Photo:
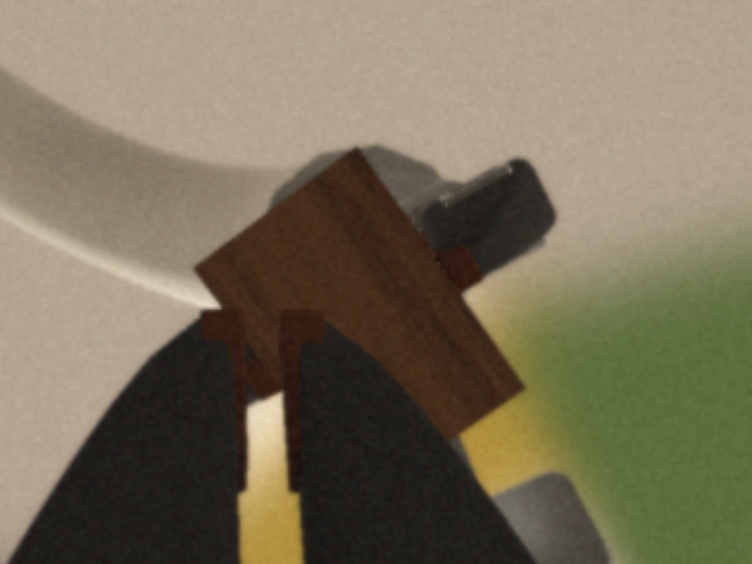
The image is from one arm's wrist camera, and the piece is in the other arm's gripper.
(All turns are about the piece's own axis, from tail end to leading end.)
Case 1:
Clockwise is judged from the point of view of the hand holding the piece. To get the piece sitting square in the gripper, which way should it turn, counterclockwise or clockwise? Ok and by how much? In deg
counterclockwise, 6.6°
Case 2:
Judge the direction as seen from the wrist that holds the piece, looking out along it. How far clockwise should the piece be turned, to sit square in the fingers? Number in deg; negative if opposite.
-6.6
